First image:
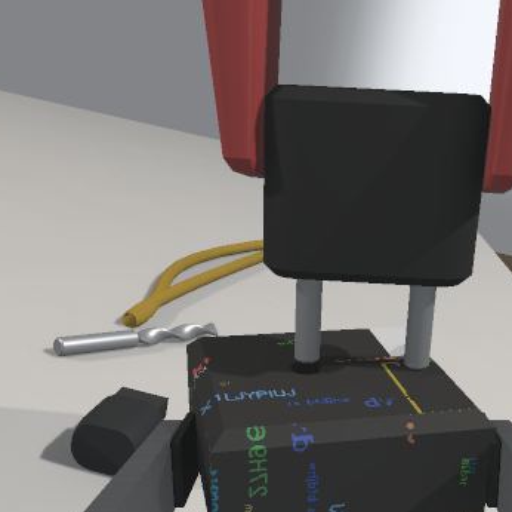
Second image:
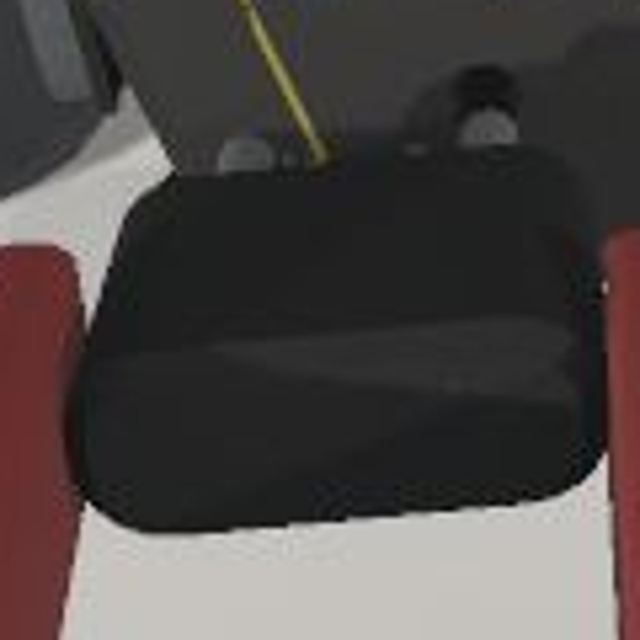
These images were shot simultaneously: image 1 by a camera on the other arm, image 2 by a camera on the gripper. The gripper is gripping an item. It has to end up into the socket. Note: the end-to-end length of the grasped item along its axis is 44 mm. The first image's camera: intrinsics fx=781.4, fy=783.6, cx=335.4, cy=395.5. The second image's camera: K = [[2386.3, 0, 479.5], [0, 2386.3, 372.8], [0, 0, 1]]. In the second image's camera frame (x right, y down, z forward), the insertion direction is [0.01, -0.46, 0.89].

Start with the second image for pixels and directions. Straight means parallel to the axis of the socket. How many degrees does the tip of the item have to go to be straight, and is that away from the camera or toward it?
2°, away from the camera
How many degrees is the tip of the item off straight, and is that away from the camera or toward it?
2°, toward the camera
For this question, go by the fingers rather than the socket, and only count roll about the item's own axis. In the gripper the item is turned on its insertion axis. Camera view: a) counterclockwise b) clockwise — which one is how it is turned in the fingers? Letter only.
a
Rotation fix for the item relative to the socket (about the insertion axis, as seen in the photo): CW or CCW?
CCW
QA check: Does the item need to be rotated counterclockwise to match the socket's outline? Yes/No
Yes
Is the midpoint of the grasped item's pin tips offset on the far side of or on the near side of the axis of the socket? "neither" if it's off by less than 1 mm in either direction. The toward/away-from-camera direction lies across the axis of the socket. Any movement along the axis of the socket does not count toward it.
neither
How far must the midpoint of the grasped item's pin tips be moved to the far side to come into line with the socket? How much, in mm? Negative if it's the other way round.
-0.1
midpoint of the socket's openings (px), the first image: (359,364)
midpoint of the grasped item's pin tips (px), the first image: (361,362)
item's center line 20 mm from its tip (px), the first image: (368,248)
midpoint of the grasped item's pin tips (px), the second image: (368,145)
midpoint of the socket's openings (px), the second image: (371,143)
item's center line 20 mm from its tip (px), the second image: (354,264)
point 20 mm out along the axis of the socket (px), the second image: (358,250)
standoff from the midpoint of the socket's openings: 0.3 mm
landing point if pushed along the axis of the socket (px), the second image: (368,144)
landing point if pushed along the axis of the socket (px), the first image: (361,364)
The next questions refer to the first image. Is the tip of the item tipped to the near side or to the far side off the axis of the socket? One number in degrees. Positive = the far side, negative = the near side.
-2
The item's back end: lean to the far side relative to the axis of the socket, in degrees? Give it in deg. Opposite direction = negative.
2
